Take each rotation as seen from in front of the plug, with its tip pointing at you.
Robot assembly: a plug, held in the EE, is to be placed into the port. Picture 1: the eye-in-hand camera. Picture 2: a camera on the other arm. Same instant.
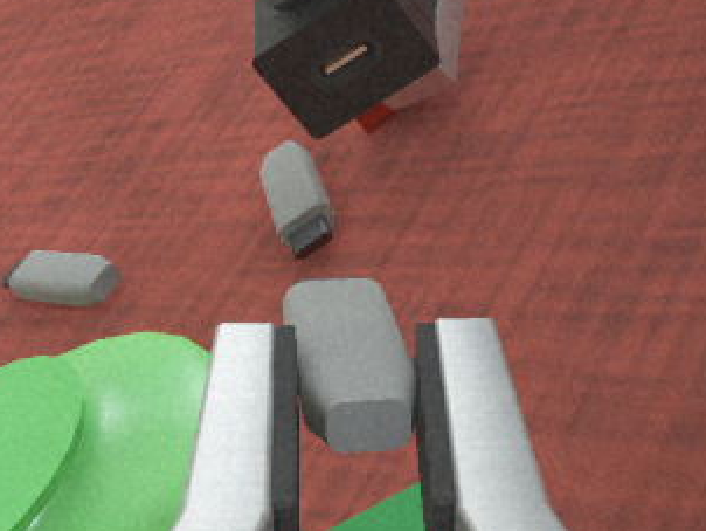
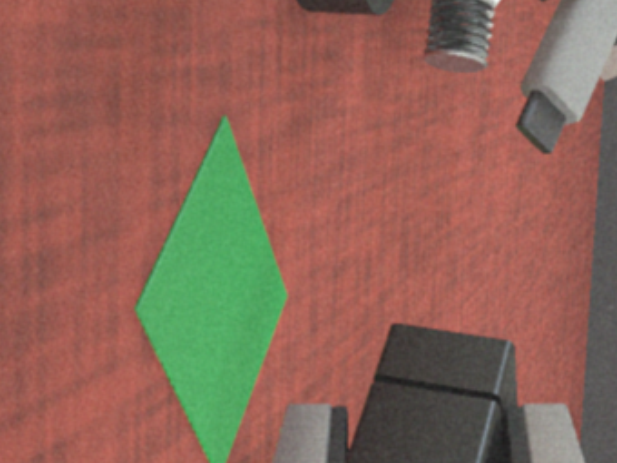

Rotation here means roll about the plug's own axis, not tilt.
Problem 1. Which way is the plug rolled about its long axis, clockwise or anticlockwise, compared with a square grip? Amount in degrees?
Clockwise, 1°
